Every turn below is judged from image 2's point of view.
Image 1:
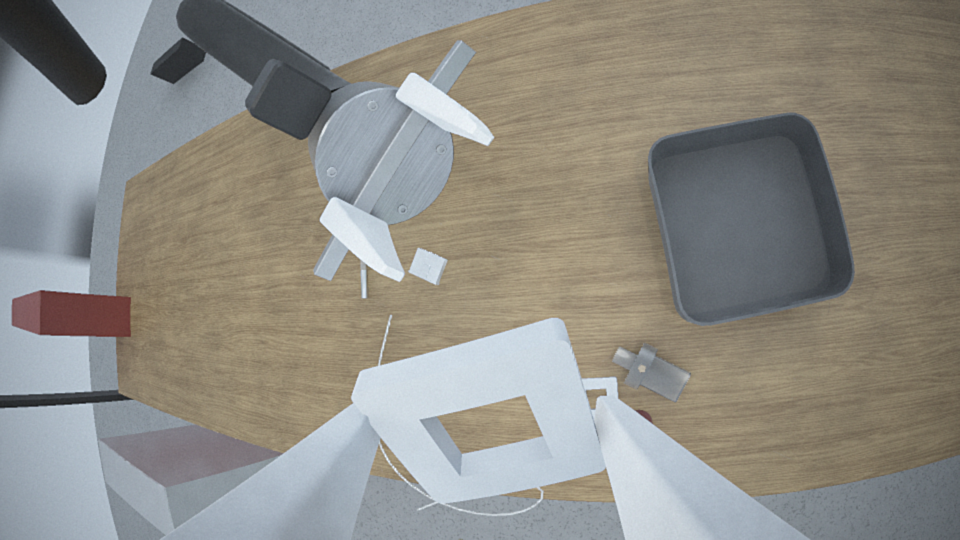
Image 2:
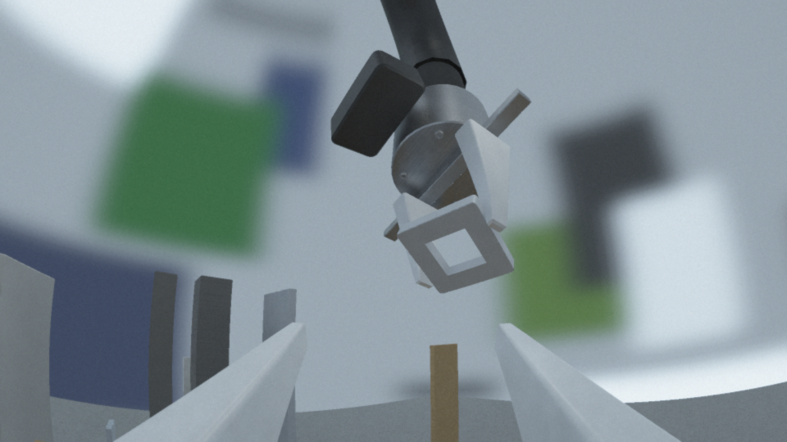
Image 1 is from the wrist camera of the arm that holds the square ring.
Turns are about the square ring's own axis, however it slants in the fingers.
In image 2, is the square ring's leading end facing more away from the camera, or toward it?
Toward

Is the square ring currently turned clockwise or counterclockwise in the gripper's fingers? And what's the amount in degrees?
20 degrees clockwise
